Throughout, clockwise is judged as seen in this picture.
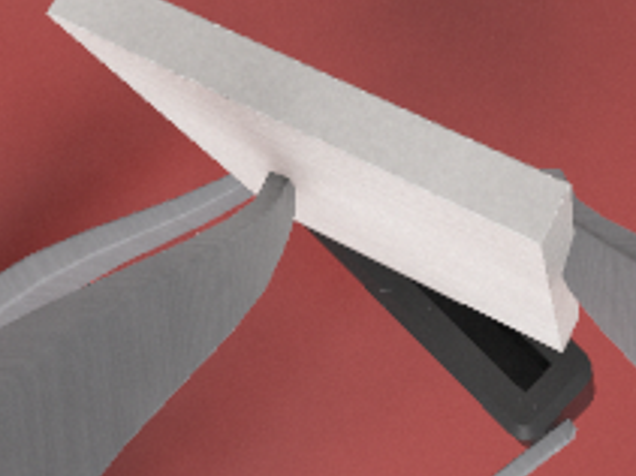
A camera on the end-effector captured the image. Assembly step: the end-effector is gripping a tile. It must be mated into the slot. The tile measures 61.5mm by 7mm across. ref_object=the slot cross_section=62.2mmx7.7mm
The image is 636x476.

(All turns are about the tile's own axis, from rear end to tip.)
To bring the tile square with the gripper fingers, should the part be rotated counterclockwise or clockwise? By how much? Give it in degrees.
Counterclockwise, 27.5°
